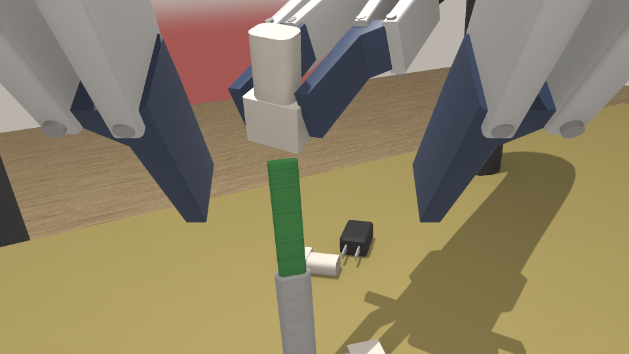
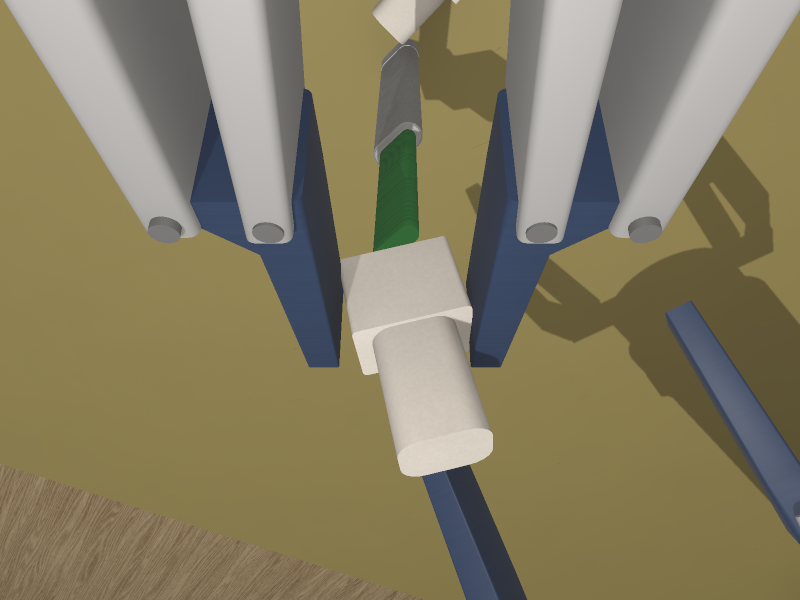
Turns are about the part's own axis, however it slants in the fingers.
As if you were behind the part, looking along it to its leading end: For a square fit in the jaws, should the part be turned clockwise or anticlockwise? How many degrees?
Clockwise, 6 degrees

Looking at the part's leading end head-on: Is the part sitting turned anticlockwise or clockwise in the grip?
Clockwise

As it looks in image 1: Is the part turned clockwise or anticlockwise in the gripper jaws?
Anticlockwise
